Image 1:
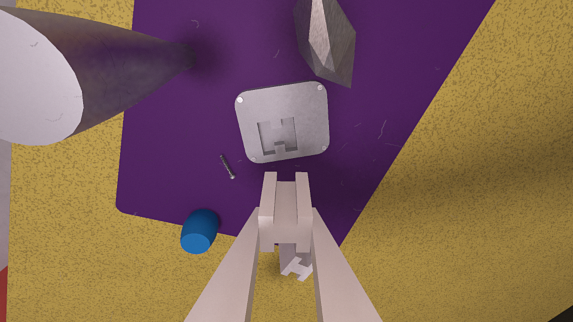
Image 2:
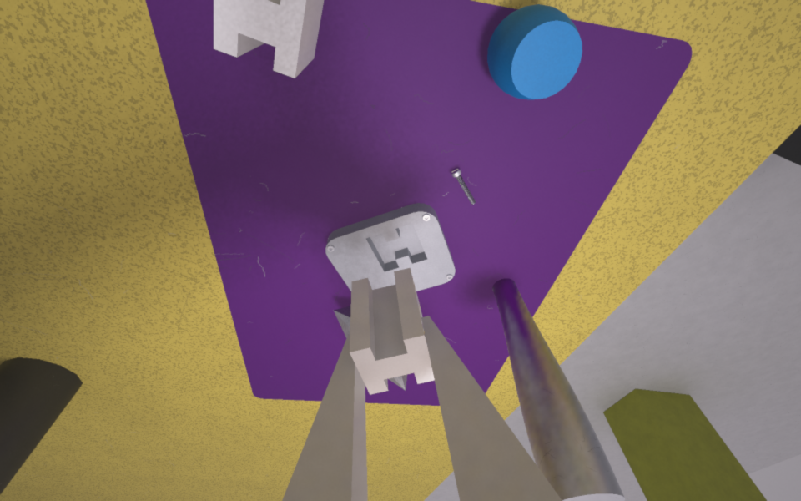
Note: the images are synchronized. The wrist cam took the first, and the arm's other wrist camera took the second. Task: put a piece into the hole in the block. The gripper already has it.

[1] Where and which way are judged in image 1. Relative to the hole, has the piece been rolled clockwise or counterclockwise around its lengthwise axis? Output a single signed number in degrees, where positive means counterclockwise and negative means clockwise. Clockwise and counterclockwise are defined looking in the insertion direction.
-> -8
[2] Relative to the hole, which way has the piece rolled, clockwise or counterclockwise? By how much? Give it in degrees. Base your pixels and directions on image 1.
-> Clockwise, 8°
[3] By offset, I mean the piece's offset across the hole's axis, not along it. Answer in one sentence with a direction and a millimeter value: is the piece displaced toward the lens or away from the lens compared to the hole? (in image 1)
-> It is displaced 16.7 mm away from the lens.
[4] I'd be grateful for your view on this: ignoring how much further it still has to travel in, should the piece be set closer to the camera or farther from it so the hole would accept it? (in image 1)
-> closer
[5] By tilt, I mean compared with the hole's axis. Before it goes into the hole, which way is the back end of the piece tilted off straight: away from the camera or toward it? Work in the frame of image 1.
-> The back end is tilted 4° away from the camera.
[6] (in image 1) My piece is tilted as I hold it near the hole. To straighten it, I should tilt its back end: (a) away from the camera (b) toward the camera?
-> b
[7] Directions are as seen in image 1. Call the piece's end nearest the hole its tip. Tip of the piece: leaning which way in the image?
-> Right
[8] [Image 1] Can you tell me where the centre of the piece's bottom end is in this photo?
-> x=285, y=188
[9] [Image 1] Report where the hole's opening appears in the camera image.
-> x=278, y=136
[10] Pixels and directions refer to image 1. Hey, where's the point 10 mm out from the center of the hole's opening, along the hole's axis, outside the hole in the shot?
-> x=278, y=141
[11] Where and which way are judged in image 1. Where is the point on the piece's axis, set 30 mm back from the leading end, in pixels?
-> x=285, y=221
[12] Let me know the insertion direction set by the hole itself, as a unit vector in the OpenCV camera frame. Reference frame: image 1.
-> [-0.09, -0.44, 0.89]
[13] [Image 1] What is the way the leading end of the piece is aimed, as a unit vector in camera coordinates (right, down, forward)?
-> [0.00, -0.51, 0.86]
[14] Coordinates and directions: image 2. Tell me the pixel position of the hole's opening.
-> x=397, y=249
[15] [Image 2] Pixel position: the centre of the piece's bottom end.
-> x=387, y=296
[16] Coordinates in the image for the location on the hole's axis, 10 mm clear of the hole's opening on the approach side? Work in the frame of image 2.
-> x=398, y=259
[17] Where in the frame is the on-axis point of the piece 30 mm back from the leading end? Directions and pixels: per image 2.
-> x=393, y=346
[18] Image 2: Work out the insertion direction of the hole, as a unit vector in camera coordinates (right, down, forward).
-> [-0.03, -0.63, 0.77]
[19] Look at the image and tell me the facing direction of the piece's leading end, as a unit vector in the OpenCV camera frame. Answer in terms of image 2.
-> [-0.10, -0.56, 0.82]
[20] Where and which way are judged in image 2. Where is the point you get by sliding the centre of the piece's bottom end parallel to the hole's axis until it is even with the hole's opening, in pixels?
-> x=387, y=229
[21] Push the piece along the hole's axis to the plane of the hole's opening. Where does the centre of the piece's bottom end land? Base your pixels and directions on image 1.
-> x=280, y=154
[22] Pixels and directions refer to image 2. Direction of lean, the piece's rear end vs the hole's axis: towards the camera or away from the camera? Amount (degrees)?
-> Towards, 5°
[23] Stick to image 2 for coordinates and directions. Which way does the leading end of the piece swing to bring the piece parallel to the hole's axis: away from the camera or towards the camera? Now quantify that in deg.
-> Towards, 5°
